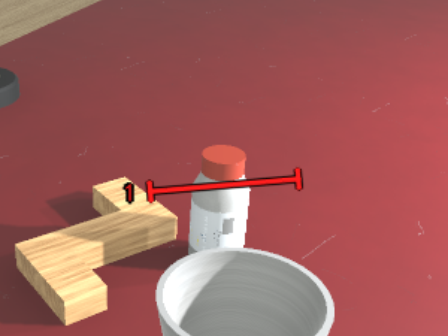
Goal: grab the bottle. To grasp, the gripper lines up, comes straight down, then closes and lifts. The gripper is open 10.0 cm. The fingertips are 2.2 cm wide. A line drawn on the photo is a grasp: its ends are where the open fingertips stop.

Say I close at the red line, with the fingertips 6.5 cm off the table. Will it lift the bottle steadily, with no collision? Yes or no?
Yes
